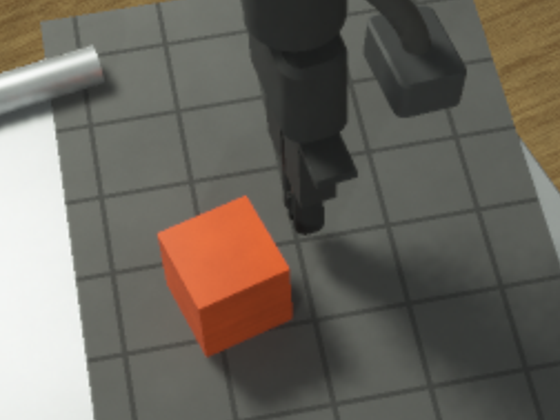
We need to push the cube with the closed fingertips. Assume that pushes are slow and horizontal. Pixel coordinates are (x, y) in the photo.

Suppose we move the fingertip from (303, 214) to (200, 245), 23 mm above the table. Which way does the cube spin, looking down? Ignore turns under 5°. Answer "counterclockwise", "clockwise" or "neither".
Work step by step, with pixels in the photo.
In the photo, it goes mostly left.
The center of mass is at (226, 277).
The push's line passes above the center of mass.
Pushing left, above the center of mass, turns it counterclockwise.
Answer: counterclockwise
